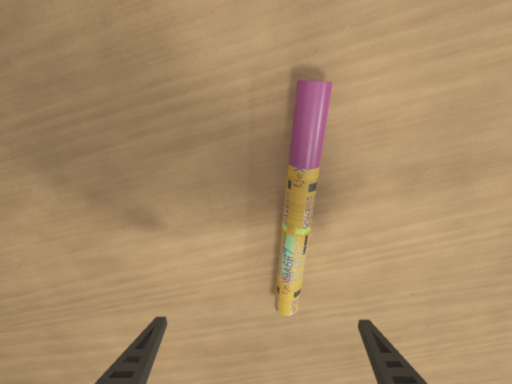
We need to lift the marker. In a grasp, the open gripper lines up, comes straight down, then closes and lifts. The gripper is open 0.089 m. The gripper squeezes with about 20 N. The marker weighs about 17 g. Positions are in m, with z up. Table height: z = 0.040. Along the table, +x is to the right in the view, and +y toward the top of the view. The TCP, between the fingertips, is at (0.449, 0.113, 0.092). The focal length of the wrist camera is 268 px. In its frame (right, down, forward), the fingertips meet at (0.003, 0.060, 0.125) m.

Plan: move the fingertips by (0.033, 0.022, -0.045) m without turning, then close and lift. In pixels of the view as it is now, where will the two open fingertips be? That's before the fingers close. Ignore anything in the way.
(243, 229) and (396, 230)

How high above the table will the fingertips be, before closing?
0.007 m

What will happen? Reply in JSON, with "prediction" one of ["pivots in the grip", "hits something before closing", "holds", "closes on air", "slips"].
{"prediction": "holds"}

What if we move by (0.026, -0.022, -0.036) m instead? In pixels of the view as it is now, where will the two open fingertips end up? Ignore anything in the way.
(232, 298) and (376, 300)

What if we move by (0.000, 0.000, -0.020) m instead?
(178, 289) and (345, 290)

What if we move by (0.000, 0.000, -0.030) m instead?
(184, 275) and (340, 277)

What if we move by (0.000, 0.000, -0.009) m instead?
(172, 304) and (352, 306)
